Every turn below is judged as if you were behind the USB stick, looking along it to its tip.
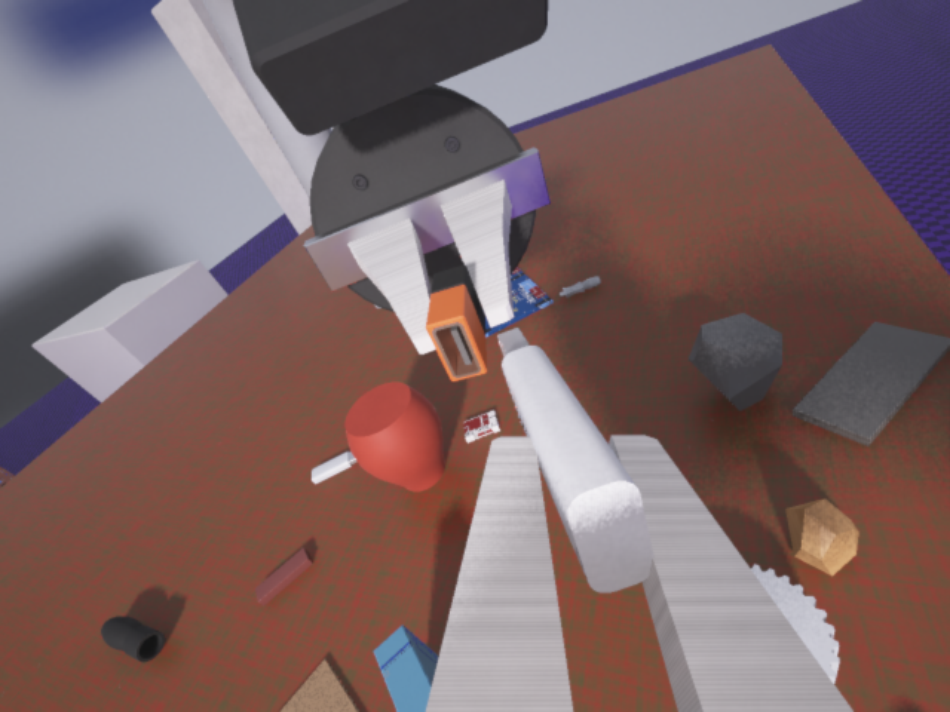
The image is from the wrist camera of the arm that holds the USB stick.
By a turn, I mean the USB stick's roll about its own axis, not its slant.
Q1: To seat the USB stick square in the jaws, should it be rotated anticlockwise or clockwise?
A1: Clockwise
